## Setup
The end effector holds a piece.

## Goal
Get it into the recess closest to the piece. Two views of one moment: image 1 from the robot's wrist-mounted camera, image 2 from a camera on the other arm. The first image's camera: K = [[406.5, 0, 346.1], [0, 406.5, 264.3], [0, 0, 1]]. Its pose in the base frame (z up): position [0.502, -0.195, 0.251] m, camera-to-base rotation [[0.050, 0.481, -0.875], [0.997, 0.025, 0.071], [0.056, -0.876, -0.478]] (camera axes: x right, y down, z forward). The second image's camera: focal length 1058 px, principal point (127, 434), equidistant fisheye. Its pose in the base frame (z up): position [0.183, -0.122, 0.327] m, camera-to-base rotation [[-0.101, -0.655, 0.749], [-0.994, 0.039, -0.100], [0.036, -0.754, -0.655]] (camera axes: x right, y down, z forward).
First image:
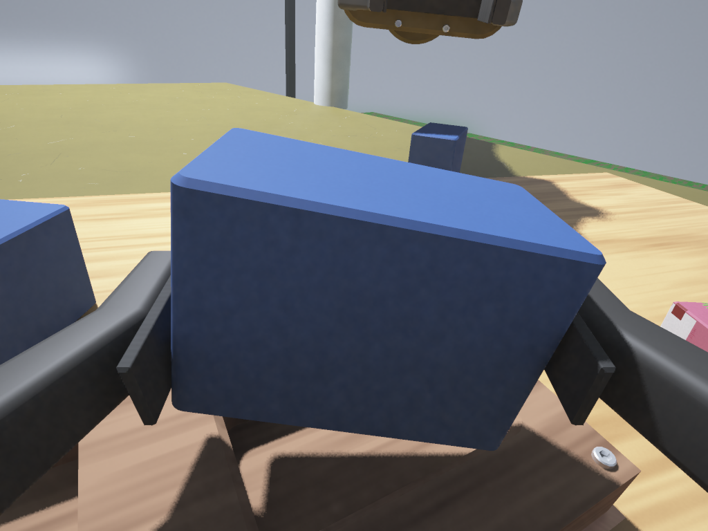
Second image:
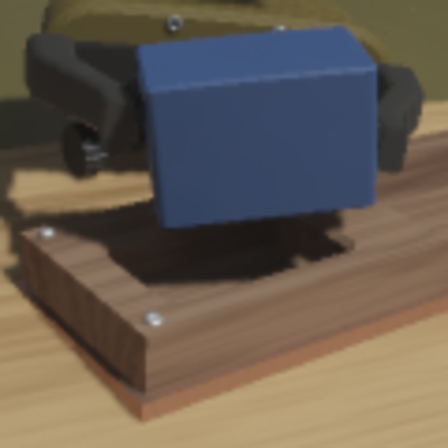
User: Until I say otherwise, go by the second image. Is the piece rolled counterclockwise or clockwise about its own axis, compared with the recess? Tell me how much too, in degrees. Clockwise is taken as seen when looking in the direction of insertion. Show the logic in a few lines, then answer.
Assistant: Across its leading end, its midline runs from (157, 202) to (359, 180)
Matched to the recess, that would run from (174, 224) to (337, 161)
So it's rolled about 28° clockwise
=> Clockwise, 28°

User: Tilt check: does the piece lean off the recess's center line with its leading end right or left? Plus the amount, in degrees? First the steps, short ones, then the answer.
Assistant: Leading end at (259, 191)
30 mm back along its center line: (254, 92)
If it were straight, that would be at (265, 89)
The difference has a component of 11.0 px left
At about 3.79 px/mm, that's 11.0 / 3.79 = 2.9 mm
Its back end leans asin(2.9 / 30) = 6° that way, so its leading end points right
=> Right, 6°

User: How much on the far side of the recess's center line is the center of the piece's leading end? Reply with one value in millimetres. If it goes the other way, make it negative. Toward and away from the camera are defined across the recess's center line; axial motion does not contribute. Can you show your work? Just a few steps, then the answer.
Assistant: The second image: leading end at (259, 191), recess at (230, 245)
The first image: leading end at (341, 368), recess at (369, 408)
Let g be the gap along the axis, d the offset away from the second image's camera, and s the offset to the right in the second image
s ≈ 7.4 mm
In the second image it looks 15.5 mm out along the axis: 0.89 g + 0.45 d - 0.01 s = 15.5
In the first image it looks 6.4 mm out along the axis: 0.63 g - 0.78 d - 0.02 s = 6.4
Solving: g = 15.4 mm, d = 4.1 mm
=> 4.1
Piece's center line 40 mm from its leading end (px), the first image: (389, 186)
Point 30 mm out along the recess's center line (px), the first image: (388, 308)
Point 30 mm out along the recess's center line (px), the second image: (234, 146)
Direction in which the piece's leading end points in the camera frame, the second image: [0.11, 0.75, 0.65]
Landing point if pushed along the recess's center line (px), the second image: (256, 240)
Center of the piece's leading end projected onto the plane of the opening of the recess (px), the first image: (335, 416)
